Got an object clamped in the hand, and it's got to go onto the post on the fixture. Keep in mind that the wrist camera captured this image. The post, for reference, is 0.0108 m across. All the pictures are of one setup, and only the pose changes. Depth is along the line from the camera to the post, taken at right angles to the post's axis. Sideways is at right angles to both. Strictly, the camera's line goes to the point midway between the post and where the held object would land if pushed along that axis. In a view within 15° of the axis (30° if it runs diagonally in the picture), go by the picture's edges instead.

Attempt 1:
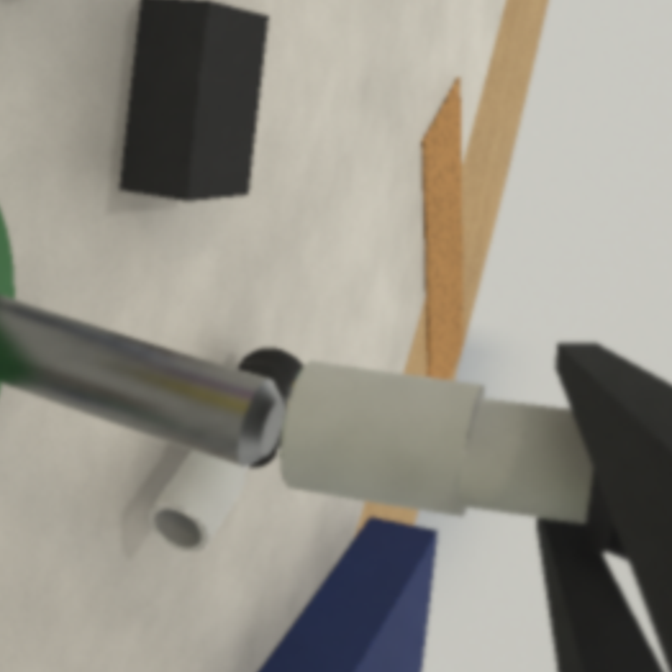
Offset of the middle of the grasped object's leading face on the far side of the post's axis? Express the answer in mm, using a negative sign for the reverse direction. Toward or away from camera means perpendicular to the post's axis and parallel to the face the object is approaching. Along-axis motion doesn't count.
-0.8

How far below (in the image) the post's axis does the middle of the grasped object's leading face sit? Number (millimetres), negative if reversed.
-1.3

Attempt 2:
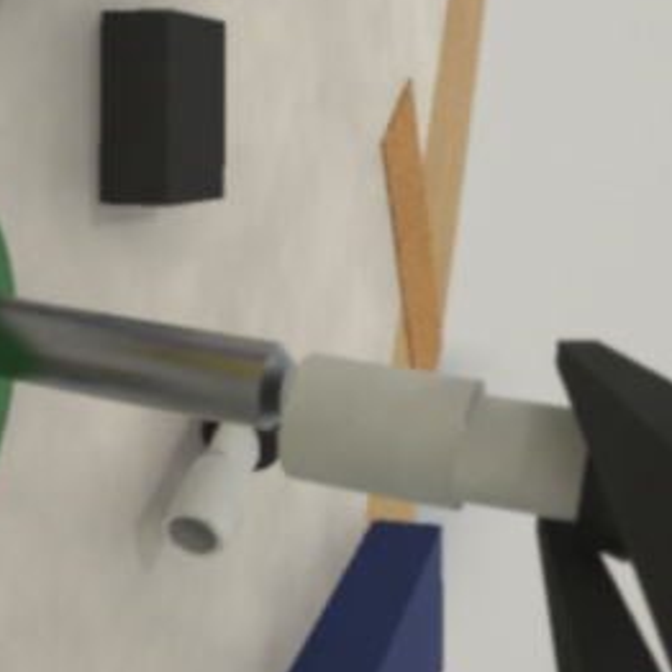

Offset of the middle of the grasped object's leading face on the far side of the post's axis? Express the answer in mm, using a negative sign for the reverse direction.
-2.7

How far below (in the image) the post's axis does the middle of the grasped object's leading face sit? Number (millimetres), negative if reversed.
2.9

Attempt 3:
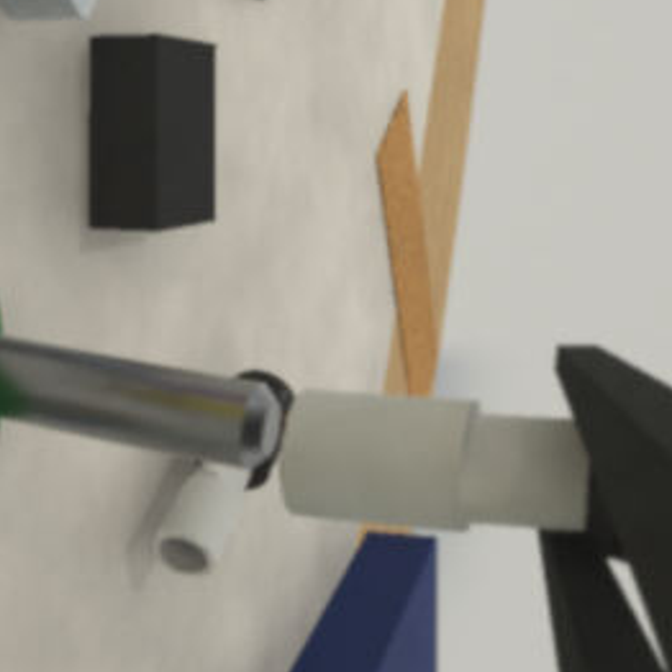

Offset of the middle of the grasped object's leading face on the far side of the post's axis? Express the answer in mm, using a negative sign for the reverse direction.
-2.9

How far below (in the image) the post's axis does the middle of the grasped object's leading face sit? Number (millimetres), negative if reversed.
2.1

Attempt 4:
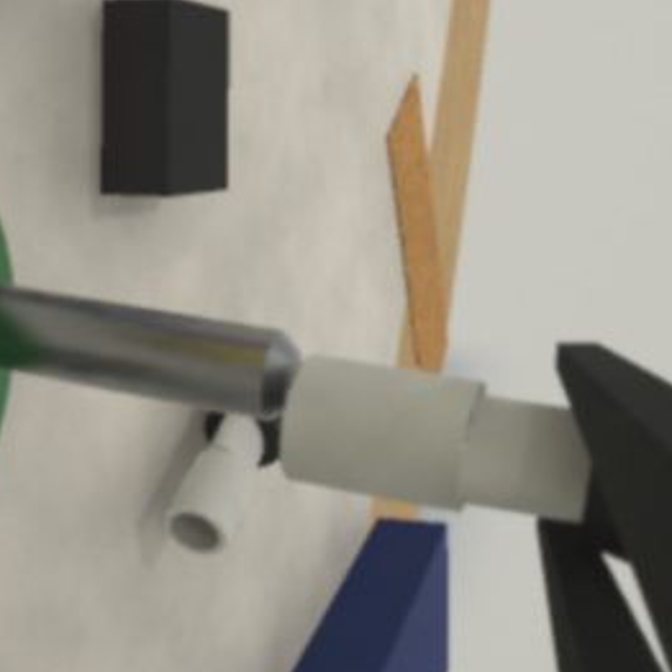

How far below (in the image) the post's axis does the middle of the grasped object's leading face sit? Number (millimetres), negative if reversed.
4.3

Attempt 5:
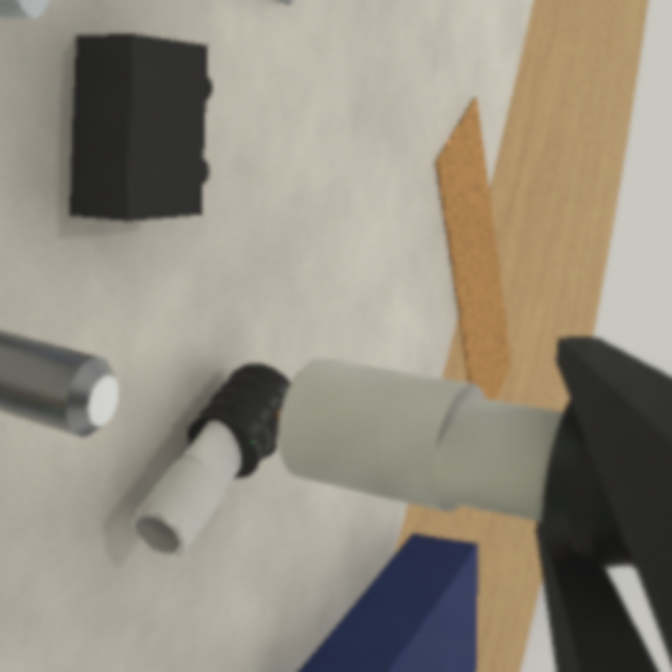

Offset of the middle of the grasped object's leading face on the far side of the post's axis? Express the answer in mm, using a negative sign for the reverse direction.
3.1

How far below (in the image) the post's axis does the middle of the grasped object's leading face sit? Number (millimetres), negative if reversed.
-4.5

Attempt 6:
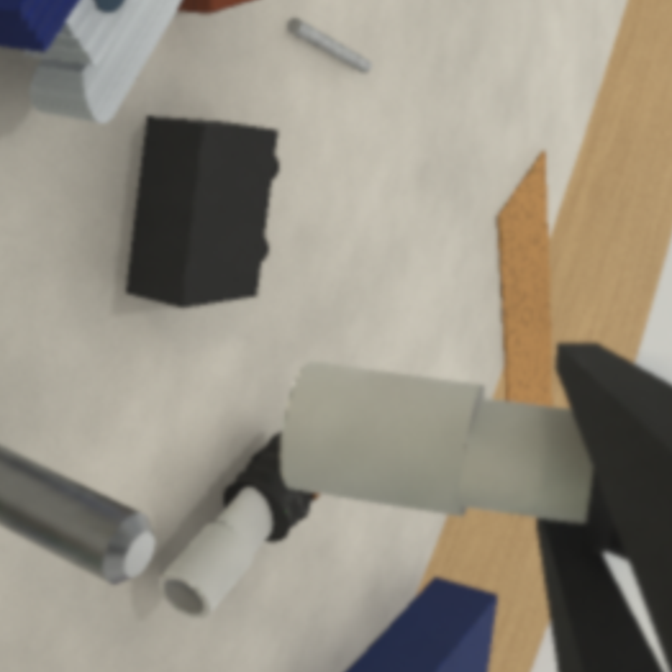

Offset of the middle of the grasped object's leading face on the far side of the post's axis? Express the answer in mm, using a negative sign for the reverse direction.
-18.1

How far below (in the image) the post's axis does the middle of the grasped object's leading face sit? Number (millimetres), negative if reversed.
-22.9

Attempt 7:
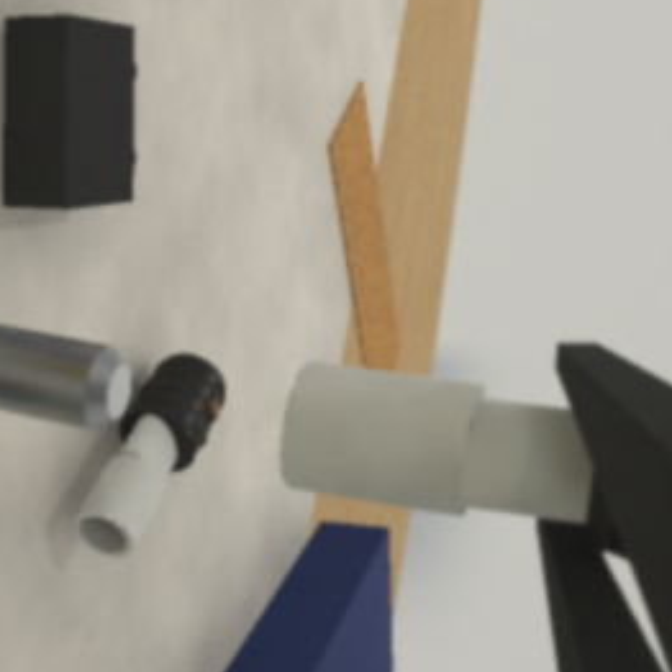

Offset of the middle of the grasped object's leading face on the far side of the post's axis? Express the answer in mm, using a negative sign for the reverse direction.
0.0

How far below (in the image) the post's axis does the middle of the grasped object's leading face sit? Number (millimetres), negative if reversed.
0.0

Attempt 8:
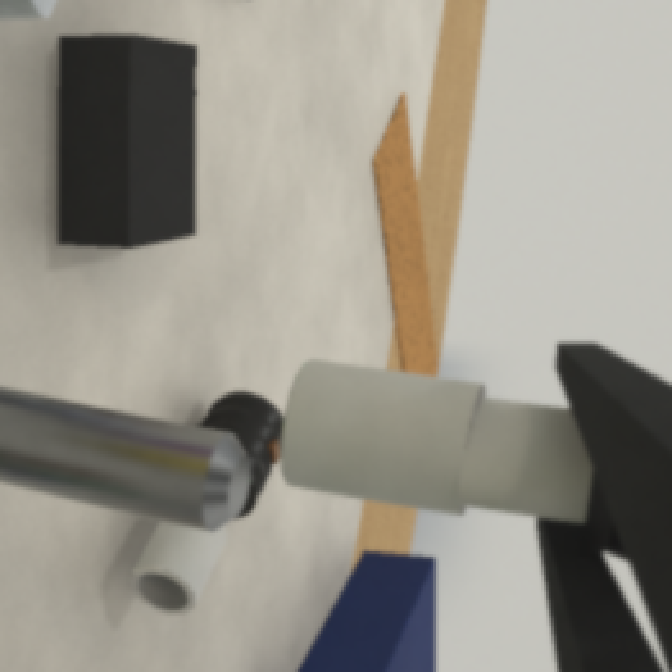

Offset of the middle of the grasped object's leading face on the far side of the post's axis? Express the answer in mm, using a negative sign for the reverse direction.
12.3

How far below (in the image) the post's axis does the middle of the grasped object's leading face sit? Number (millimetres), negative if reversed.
-8.1
